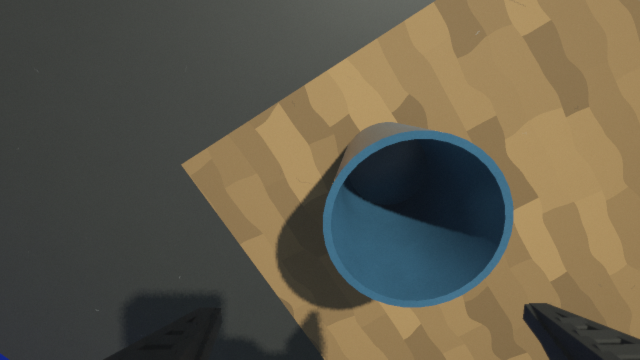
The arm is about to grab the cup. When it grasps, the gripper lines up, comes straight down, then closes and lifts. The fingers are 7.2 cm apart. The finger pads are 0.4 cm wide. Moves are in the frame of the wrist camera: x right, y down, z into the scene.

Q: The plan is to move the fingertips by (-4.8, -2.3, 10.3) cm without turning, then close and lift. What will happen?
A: A finger hits the cup on the way in.

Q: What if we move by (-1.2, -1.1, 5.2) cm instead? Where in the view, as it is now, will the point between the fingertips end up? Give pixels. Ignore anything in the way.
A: (321, 238)

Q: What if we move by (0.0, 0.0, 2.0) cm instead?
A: (363, 292)

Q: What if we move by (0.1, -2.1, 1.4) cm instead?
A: (367, 220)

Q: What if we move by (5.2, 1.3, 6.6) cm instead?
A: (485, 295)

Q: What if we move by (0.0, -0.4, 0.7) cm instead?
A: (369, 290)

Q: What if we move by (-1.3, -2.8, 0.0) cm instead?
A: (315, 196)
